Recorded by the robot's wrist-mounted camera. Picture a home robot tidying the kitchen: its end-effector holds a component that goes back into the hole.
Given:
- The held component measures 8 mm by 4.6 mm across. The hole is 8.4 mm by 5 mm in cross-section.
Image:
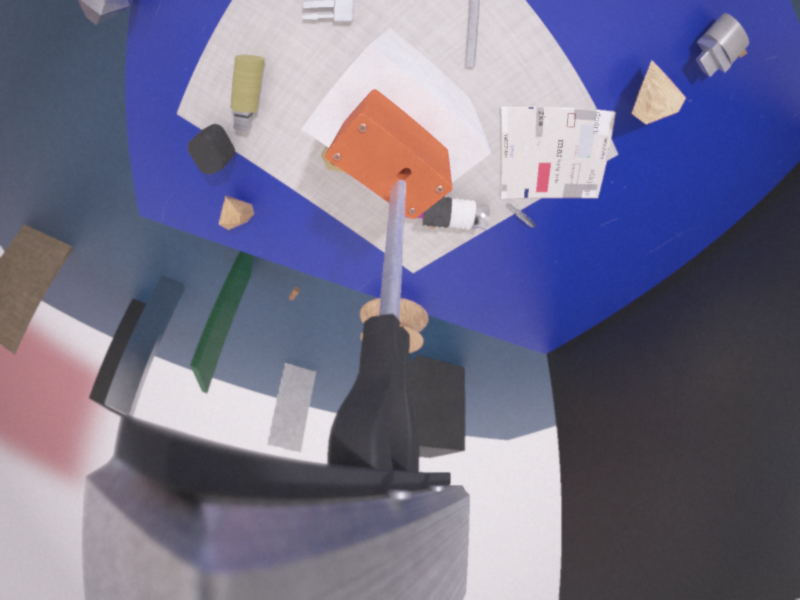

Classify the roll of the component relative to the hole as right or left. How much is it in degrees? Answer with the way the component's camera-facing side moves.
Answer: Left, 2 degrees
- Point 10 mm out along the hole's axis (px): (403, 185)
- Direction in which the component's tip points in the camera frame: [0.05, -0.85, 0.52]
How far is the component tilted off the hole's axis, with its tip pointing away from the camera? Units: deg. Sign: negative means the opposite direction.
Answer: -4
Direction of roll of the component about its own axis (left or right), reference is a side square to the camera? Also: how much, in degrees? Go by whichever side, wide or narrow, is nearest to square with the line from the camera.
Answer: Right, 36 degrees
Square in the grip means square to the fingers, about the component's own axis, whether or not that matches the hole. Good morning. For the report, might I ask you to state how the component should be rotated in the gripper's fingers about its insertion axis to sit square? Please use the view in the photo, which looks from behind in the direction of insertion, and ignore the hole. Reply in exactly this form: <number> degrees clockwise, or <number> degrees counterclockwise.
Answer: 31 degrees clockwise
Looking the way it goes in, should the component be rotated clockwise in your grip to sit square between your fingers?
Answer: Yes
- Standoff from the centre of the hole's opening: 1.64 cm
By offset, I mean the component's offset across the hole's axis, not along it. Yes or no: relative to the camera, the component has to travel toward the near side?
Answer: No
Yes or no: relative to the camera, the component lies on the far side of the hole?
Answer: No
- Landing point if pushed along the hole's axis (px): (400, 168)
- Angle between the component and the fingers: 0 degrees
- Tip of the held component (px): (398, 186)
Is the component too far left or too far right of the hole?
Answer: left
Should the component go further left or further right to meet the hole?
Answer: right
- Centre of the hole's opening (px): (404, 174)
